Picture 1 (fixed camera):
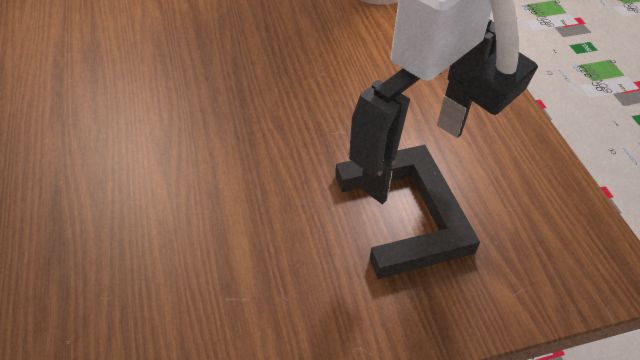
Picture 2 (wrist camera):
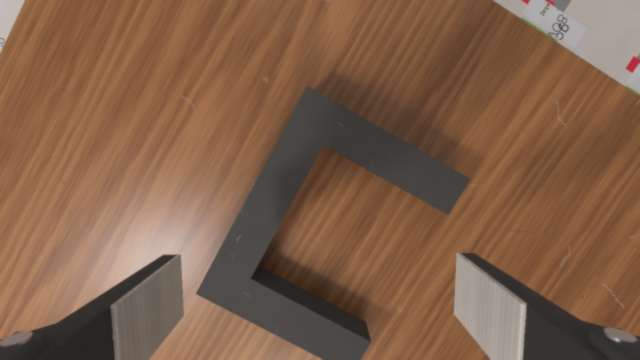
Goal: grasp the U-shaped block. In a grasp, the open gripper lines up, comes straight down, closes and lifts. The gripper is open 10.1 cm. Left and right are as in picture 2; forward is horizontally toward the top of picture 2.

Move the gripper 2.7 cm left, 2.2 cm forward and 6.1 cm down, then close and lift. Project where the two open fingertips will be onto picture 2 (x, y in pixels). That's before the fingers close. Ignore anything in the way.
[179, 198] and [360, 197]

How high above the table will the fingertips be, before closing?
0.9 cm

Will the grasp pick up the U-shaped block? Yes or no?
Yes
